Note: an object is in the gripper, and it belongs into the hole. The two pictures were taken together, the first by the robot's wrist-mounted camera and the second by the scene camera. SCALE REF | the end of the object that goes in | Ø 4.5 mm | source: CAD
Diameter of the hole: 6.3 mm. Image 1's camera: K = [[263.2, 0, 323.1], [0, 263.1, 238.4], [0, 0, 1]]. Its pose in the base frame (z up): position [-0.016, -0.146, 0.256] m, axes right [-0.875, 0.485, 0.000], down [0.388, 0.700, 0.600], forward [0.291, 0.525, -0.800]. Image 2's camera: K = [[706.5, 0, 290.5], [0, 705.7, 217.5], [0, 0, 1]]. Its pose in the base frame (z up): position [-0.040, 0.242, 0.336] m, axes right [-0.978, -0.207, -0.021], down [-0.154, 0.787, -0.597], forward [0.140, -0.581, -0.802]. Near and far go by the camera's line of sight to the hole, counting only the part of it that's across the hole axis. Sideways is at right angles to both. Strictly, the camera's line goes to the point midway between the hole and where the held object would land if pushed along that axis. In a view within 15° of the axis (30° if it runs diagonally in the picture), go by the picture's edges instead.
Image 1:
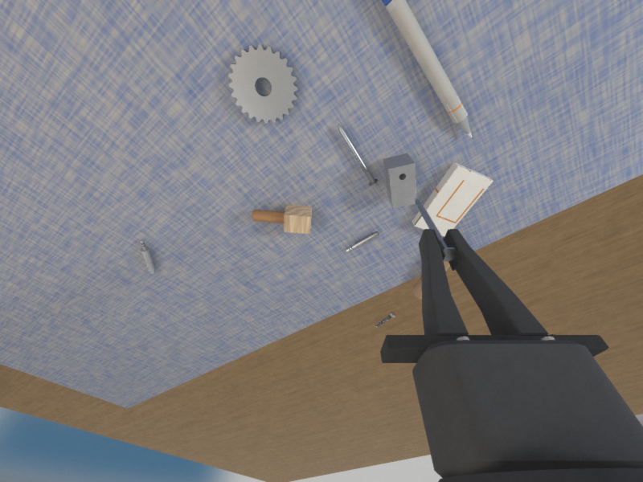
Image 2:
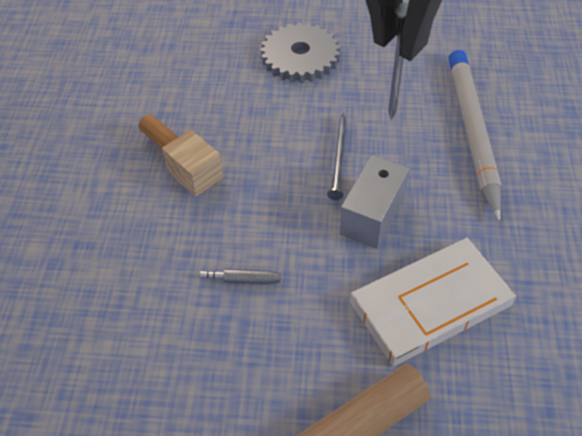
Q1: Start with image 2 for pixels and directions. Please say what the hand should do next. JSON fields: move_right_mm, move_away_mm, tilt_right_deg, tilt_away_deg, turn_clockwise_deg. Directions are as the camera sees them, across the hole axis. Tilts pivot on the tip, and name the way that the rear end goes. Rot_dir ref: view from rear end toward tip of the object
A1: {"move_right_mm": -0.3, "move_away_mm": -0.5, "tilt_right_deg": 0, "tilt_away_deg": 0, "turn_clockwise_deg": 0}
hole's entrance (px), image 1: (402,176)
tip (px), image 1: (415,198)
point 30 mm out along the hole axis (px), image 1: (411,191)
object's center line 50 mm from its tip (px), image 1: (437,235)
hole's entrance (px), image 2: (383,173)
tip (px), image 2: (391,120)
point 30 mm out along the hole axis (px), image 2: (388,137)
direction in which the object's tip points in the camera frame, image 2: [0.02, 0.60, 0.80]
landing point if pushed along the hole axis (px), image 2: (384,173)
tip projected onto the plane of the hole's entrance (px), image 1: (402,176)
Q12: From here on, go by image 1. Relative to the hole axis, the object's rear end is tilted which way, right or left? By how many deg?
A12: 0 degrees
